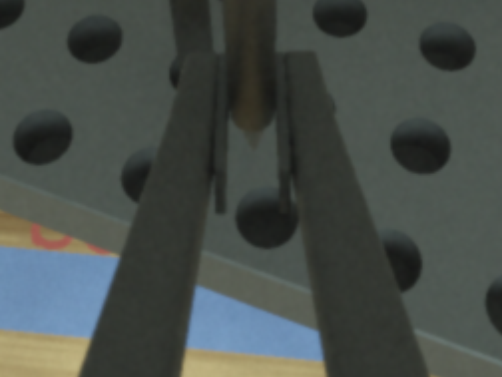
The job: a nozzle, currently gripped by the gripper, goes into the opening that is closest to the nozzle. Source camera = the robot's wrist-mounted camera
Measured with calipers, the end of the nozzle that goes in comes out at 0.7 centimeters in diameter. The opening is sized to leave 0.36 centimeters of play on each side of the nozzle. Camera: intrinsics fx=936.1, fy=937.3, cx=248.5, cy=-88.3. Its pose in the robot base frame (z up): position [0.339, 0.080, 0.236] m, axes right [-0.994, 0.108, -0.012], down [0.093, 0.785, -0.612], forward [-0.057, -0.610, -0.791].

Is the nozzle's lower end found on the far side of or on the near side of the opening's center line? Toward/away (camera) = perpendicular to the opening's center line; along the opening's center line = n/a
far side
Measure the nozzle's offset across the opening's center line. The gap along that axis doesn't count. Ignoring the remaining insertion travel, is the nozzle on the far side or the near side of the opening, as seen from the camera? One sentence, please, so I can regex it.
It is on the far side.
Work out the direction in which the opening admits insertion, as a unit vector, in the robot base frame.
[0.00, 0.00, -1.00]
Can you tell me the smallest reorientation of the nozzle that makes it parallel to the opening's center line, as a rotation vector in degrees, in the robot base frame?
[0, 0, 0]
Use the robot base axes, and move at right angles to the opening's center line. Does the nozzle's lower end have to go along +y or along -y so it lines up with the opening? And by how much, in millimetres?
5.8 mm +y
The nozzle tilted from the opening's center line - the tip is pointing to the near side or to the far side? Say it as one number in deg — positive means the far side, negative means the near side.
0
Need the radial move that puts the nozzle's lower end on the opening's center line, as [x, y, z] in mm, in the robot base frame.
[-2.2, 5.8, 0.0]
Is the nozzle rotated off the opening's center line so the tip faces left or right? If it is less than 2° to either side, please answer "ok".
ok
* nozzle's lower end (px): (253, 147)
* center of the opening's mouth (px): (267, 217)
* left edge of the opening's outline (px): (235, 217)
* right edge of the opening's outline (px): (298, 216)
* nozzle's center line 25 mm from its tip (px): (251, 91)
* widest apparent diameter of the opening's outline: 63 px
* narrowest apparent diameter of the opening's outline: 62 px
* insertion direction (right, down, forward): [0.01, 0.61, 0.79]
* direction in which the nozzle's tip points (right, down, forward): [0.02, 0.61, 0.79]
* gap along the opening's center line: 25.4 mm
